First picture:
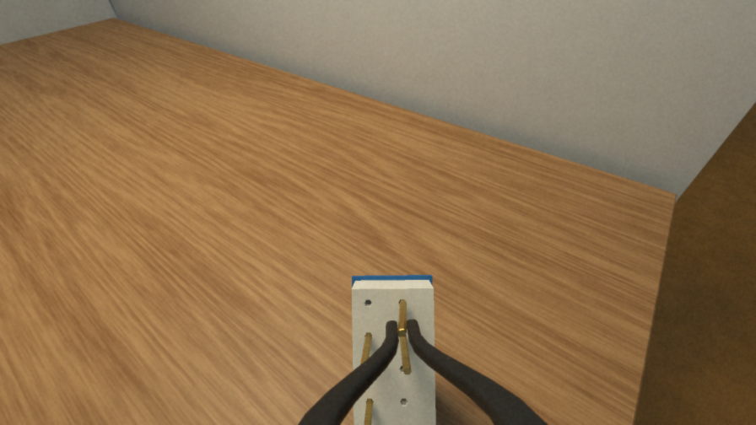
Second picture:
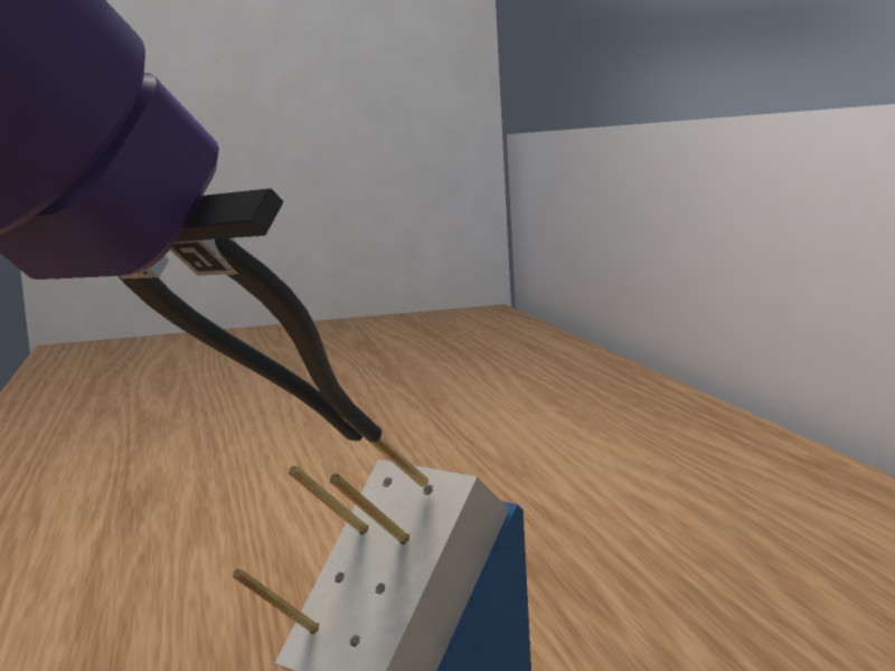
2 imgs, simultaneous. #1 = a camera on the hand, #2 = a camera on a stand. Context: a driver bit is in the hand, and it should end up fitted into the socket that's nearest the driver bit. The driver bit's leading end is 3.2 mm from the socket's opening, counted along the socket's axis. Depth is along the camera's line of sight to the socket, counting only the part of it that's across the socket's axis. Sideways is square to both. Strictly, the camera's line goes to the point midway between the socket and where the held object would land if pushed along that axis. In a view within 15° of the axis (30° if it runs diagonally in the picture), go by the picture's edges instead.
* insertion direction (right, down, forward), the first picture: [0.03, 0.00, 1.00]
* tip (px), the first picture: (403, 302)
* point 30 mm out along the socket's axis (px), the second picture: (379, 445)

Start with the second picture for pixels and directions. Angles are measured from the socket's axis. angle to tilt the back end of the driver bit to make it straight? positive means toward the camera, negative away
+3°

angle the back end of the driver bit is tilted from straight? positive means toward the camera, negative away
-3°
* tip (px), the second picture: (424, 482)
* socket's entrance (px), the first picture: (402, 303)

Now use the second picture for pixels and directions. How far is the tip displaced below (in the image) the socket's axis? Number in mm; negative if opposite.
-1.2
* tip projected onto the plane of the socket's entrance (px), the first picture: (402, 301)

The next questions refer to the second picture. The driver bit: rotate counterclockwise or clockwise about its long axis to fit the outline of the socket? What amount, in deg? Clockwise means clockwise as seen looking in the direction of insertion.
Unclear from this view: somewhere between 22° clockwise and 12° counterclockwise. A closer look or another angle would help.
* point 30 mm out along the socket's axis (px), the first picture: (405, 320)
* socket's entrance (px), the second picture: (427, 490)
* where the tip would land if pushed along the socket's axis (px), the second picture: (429, 487)
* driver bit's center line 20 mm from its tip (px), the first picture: (402, 313)
